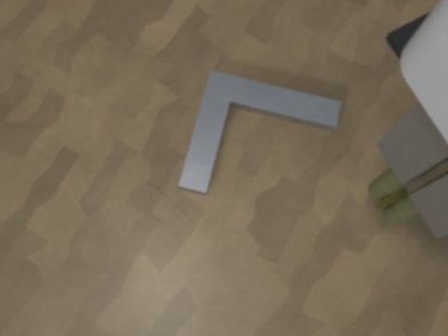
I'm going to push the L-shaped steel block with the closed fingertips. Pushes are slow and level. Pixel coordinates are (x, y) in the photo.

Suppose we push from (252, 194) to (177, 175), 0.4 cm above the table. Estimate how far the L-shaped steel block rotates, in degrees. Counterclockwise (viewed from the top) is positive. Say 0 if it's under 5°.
-26
